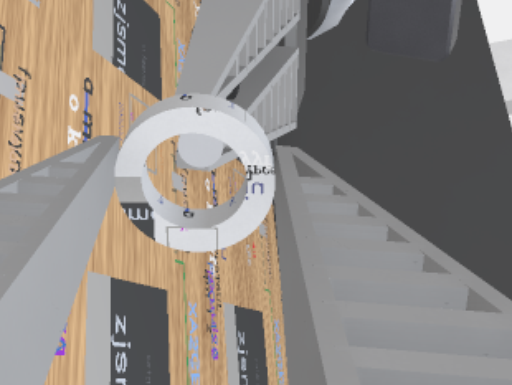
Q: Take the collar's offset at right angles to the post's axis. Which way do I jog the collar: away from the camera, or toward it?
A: away

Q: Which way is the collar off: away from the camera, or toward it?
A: toward
